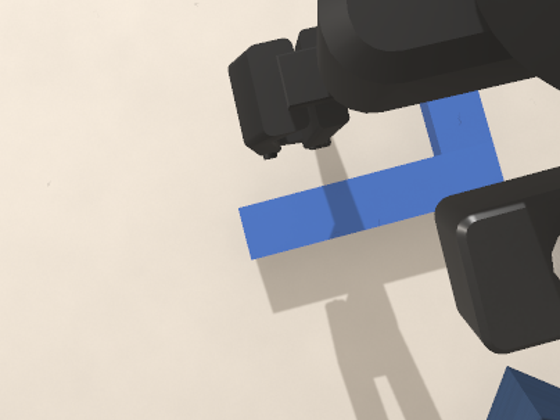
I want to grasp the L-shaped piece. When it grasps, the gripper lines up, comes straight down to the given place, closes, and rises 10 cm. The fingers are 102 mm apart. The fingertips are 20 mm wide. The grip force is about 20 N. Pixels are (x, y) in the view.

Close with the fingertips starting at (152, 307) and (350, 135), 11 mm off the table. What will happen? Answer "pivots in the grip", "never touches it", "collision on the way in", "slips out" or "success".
slips out
